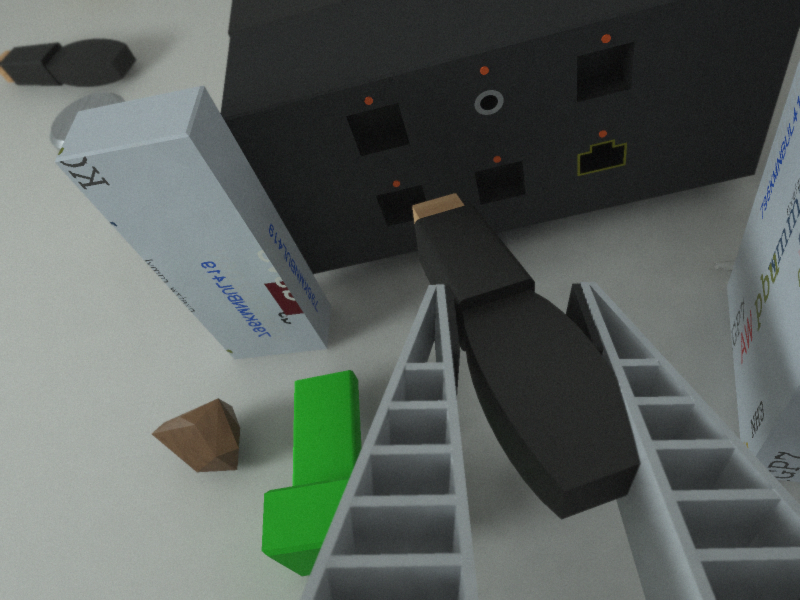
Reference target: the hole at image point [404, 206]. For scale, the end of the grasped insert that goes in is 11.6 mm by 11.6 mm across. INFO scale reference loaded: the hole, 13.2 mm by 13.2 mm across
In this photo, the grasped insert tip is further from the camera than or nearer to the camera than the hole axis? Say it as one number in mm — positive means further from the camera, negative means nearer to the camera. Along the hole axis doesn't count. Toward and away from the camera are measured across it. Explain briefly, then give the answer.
Leading end at [435, 217], hole at [404, 206]
Gap along the axis ≈ 17.2 mm
Pushed straight in, it lands at [427, 171]
Its miss has a component of 31.0 px nearer to the camera
Scale that way ≈ 2.61 px/mm
Offset = 31.0 / 2.61 = 11.9 mm
Answer: -11.9
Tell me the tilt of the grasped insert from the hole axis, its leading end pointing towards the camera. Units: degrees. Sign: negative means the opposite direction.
-10
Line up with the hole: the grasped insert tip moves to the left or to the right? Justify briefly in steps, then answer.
Leading end at [435, 217], hole at [404, 206]
Gap along the axis ≈ 17.2 mm
Pushed straight in, it lands at [427, 171]
Its miss has a component of 28.4 px to the right
Scale that way ≈ 3.58 px/mm
Offset = 28.4 / 3.58 = 7.9 mm
Answer: Left
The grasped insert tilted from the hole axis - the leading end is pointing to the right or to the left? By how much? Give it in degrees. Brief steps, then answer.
Leading end at [435, 217]
50 mm back along its center line: [520, 353]
If it were straight, that would be at [465, 391]
The difference has a component of 58.0 px to the right
At about 4.95 px/mm, that's 58.0 / 4.95 = 11.7 mm
Its back end leans asin(11.7 / 50) = 14° that way, so its leading end points to the left
Answer: Left, 14°
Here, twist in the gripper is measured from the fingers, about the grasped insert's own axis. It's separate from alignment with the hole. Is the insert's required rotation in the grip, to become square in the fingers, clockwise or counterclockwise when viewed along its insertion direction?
Clockwise
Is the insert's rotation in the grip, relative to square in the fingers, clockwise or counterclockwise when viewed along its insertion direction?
Counterclockwise
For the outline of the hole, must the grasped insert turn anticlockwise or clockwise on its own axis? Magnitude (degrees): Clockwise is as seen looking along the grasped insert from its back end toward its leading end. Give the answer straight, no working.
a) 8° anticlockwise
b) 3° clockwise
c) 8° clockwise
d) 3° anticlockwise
a
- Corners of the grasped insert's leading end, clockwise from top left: [412, 205], [454, 193], [456, 228], [417, 239]
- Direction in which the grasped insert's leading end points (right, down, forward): [-0.30, -0.64, 0.71]
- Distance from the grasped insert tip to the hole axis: 14.3 mm
